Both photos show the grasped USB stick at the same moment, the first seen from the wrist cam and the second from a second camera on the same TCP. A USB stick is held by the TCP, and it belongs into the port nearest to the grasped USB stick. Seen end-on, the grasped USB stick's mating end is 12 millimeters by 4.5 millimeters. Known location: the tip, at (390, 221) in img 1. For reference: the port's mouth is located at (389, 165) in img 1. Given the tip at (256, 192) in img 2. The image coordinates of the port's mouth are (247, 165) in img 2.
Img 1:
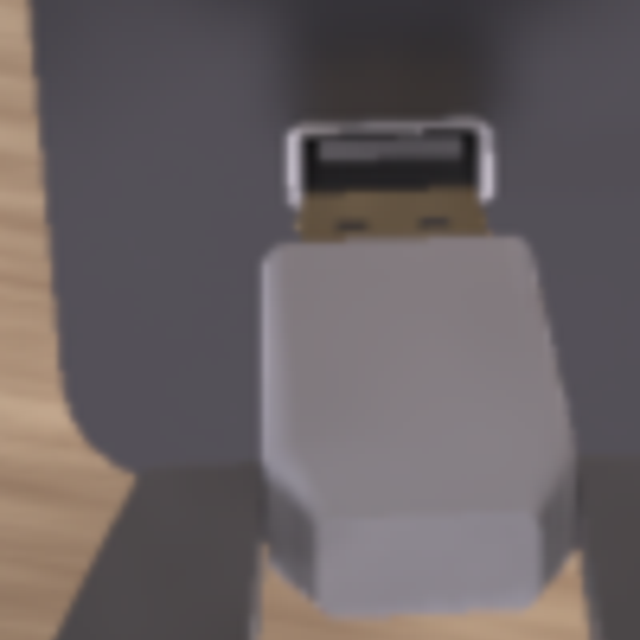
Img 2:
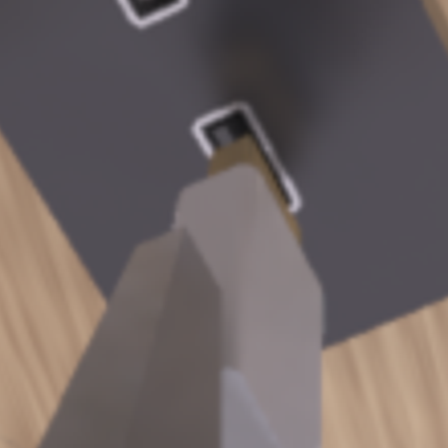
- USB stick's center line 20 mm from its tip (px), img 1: (404, 354)
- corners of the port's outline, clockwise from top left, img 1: (295, 134), (481, 127), (483, 196), (299, 203)
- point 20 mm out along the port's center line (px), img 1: (392, 287)
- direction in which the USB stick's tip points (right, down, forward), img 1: [-0.03, -0.34, 0.94]
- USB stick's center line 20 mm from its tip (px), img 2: (248, 286)
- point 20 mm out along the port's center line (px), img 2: (242, 259)
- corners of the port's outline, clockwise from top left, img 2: (197, 126), (241, 106), (296, 204), (253, 223)
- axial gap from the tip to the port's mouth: 7.0 mm
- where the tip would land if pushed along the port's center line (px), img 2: (258, 161)
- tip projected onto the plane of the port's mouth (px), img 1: (389, 181)
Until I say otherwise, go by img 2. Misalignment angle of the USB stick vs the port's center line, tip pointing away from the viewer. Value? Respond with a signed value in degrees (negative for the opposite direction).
+1.8
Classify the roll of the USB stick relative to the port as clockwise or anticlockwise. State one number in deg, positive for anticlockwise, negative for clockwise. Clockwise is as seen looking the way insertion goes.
-0.8
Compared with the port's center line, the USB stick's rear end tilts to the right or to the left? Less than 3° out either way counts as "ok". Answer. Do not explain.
ok
